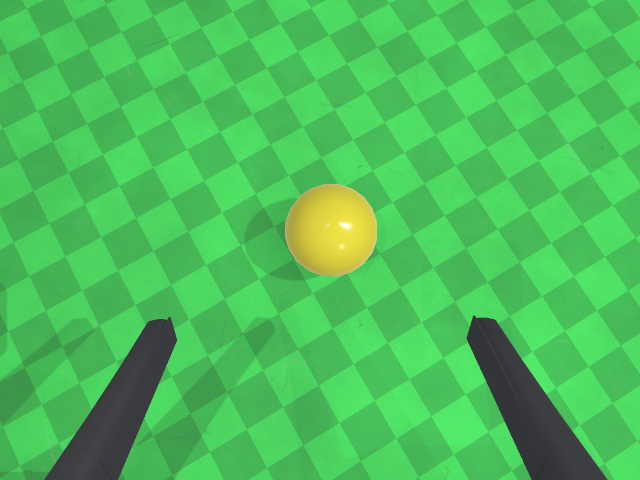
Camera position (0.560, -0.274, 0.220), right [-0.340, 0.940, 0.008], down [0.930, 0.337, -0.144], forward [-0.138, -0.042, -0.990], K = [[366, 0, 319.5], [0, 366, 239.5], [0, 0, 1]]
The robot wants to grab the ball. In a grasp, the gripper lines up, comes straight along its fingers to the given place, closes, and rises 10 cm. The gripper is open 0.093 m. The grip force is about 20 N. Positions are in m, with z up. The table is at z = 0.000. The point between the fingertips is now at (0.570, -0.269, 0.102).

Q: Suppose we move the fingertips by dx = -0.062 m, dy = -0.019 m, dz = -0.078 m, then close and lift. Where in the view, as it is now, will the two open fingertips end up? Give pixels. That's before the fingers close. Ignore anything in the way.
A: (241, 194) and (409, 194)

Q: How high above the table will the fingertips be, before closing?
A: 0.023 m

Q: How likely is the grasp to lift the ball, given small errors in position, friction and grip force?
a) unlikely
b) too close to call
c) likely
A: c
